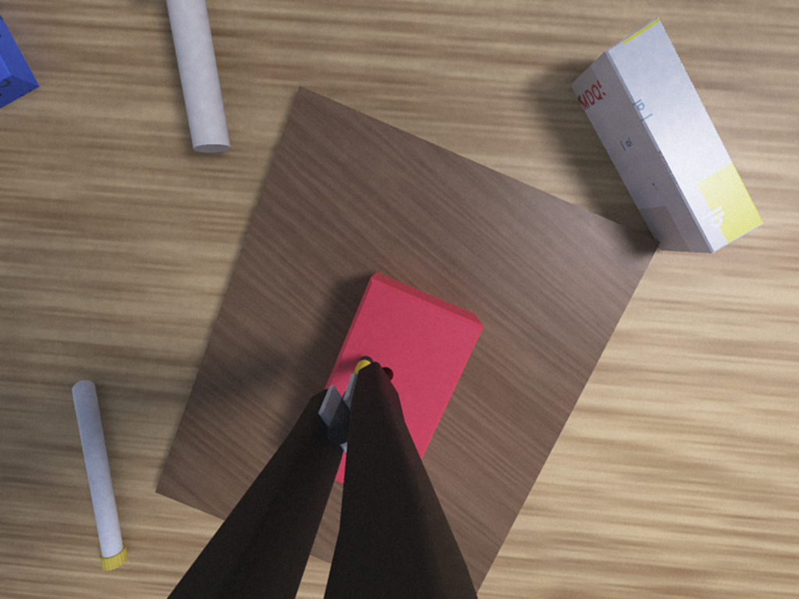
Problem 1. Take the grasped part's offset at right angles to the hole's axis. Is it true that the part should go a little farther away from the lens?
Yes

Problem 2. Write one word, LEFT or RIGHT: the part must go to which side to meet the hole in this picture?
RIGHT

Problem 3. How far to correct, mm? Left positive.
-8 mm
